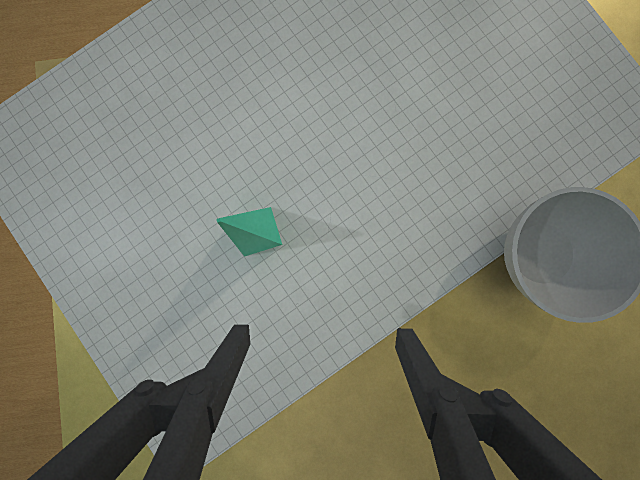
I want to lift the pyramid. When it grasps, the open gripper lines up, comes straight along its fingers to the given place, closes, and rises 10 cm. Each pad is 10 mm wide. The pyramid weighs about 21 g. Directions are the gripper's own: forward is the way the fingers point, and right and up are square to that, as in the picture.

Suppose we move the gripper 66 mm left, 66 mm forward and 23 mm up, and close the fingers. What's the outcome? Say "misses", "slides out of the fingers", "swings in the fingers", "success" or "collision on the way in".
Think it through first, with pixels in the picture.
Open fingertips: [173, 234] and [268, 236]
Their height above the table: 32 mm
Way in: clear.
The fingers overlap it by 17 mm from their tips.
Width at the pads: 18 mm
Once gripped, the pads press on it about 15° from head-on.
Weight: about 21 g
Center of mass: [250, 229]
The pads can hold that.
Answer: success

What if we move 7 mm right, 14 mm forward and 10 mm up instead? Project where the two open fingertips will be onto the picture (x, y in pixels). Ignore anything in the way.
[271, 297] and [405, 299]

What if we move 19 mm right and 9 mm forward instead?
[296, 322] and [433, 325]
